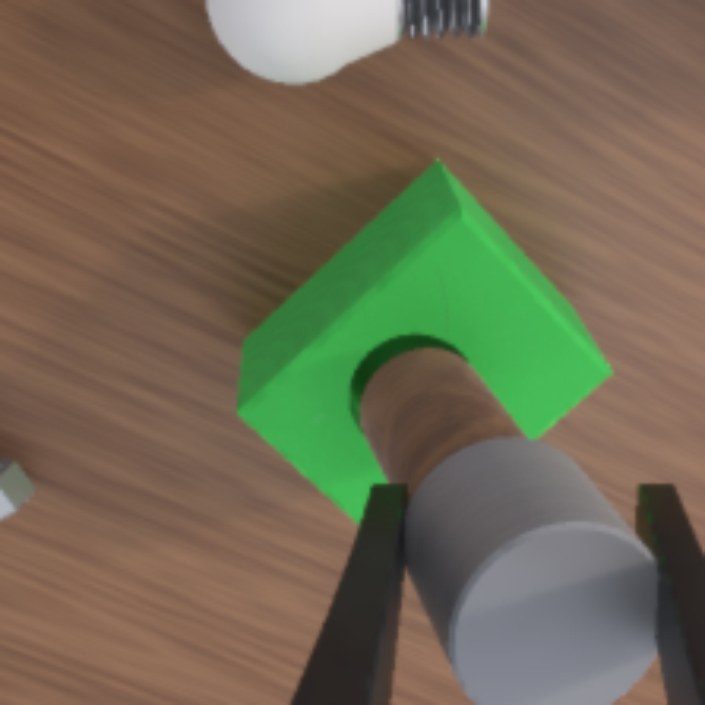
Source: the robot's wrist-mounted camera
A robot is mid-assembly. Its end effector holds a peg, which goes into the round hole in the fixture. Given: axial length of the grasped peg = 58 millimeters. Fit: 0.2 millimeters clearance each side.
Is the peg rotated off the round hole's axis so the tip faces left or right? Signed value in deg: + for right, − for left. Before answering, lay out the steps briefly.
Tip at [424, 410]
50 mm back along its center line: [536, 587]
If it were straight, that would be at [468, 595]
The difference has a component of 68.0 px right
At about 10.1 px/mm, that's 68.0 / 10.1 = 6.7 mm
Its back end leans asin(6.7 / 50) = 8° that way, so its tip points left
Answer: -8

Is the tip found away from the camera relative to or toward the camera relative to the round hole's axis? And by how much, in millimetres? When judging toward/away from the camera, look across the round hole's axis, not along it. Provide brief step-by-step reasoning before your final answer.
Tip at [424, 410], round hole at [414, 396]
Gap along the axis ≈ 5.2 mm
Pushed straight in, it lands at [420, 396]
Its miss has a component of 1.4 px away from the camera
Scale that way ≈ 6.92 px/mm
Offset = 1.4 / 6.92 = 0.2 mm
Answer: away, 0.2 mm

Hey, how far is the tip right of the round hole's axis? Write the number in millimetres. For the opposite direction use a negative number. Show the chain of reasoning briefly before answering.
Tip at [424, 410], round hole at [414, 396]
Gap along the axis ≈ 5.2 mm
Pushed straight in, it lands at [420, 396]
Its miss has a component of 6.4 px right
Scale that way ≈ 7.41 px/mm
Offset = 6.4 / 7.41 = 0.9 mm
Answer: +0.9
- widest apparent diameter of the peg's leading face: 130 px
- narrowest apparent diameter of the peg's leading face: 118 px
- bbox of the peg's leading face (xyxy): [360, 348, 486, 470]
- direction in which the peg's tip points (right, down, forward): [-0.27, -0.40, 0.88]
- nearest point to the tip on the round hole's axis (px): [417, 410]
